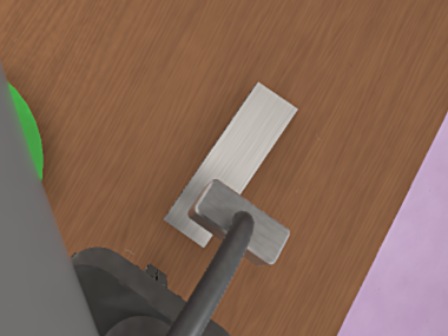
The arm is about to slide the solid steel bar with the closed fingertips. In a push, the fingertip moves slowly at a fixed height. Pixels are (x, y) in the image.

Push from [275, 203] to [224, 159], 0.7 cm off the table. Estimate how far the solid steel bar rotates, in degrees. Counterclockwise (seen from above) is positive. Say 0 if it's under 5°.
0
